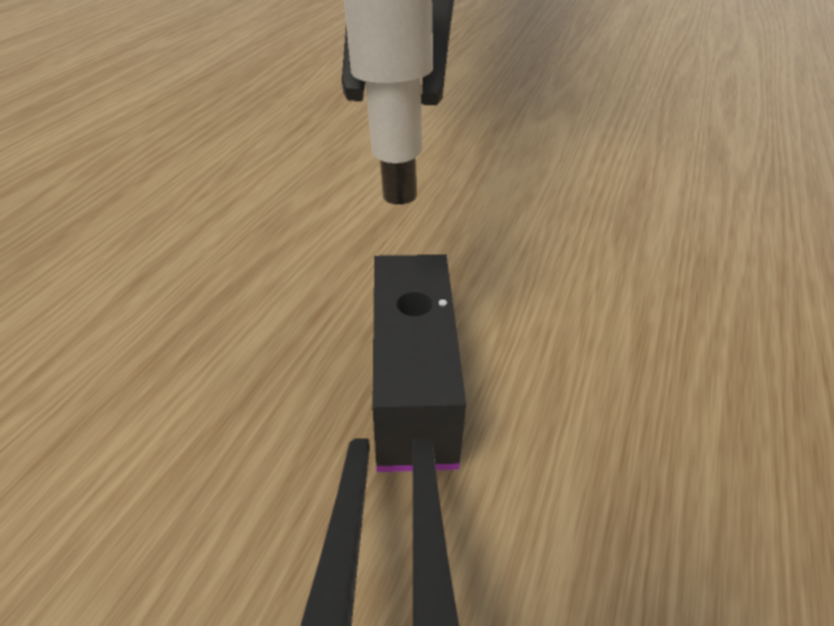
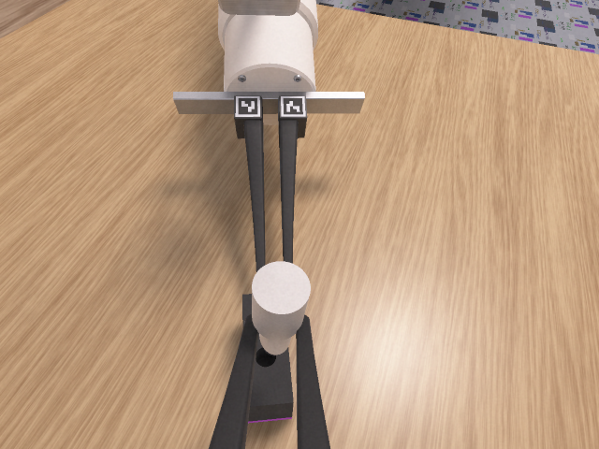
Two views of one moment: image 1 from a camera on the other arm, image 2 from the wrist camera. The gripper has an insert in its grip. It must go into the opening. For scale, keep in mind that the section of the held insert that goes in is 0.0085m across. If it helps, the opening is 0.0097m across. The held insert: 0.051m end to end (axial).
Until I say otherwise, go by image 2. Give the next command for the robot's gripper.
Tilt the insert's upper end 3 degrees left and 4 degrees away from the camera, pivoting on its lower end. Shift the insert 3.6 mm left and 7.1 mm away from the camera. Then slide it straight in.
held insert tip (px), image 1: x=400, y=196
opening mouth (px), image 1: x=414, y=304
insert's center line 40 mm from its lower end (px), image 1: x=388, y=18
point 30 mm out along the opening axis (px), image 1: x=415, y=209
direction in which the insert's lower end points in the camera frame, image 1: [0.04, 0.77, 0.63]
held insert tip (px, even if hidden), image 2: x=273, y=345
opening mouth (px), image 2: x=265, y=356
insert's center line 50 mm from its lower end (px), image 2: x=281, y=288
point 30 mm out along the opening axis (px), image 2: x=264, y=328
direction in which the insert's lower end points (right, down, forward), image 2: [-0.09, 0.57, 0.81]
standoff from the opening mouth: 29.1 mm
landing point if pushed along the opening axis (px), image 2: x=274, y=371
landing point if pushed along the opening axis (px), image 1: x=400, y=286
